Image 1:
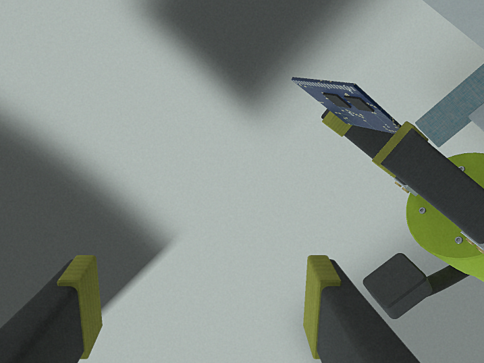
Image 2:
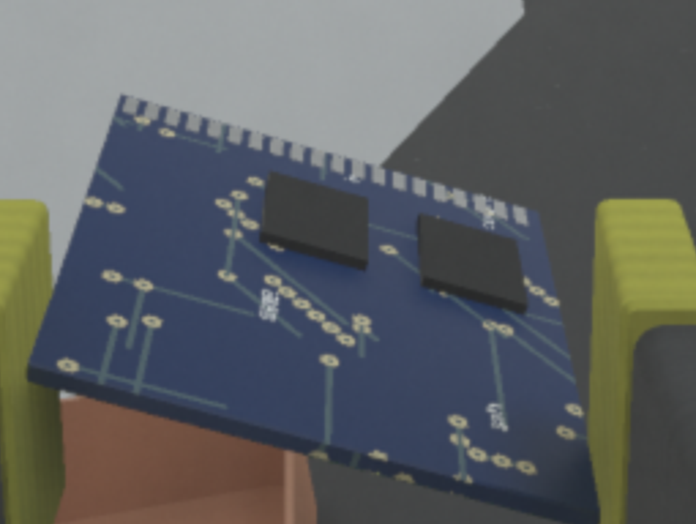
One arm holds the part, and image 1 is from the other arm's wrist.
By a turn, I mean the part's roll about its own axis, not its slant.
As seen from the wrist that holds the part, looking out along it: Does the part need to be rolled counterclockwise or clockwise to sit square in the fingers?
counterclockwise

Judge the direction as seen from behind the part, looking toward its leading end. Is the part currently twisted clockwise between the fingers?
yes

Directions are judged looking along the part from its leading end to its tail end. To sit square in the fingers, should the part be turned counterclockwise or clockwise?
clockwise

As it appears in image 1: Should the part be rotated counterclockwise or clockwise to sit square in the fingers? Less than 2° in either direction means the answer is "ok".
clockwise
